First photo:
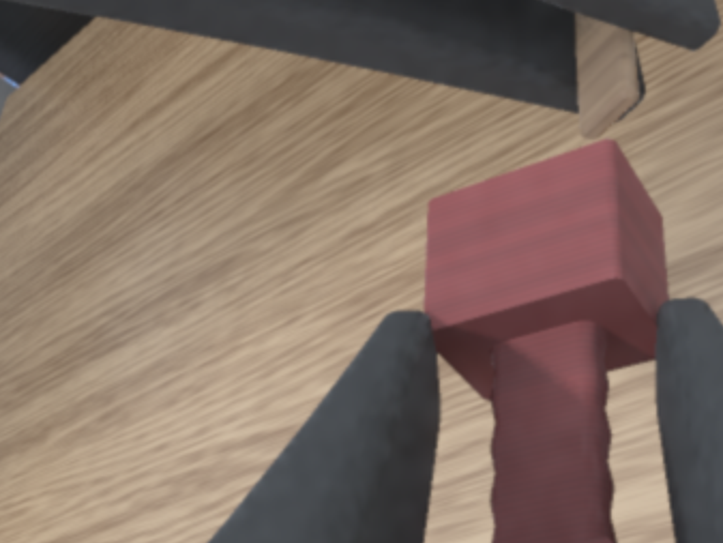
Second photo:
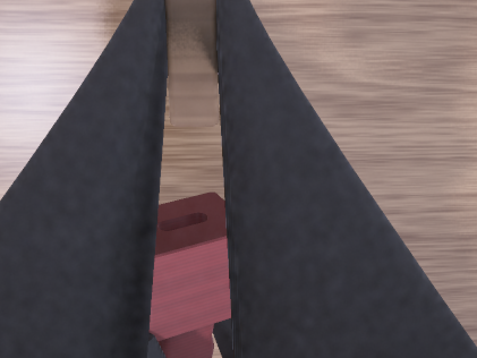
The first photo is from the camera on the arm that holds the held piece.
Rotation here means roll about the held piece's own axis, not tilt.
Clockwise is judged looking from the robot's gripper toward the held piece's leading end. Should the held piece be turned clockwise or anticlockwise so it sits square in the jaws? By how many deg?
23 degrees clockwise
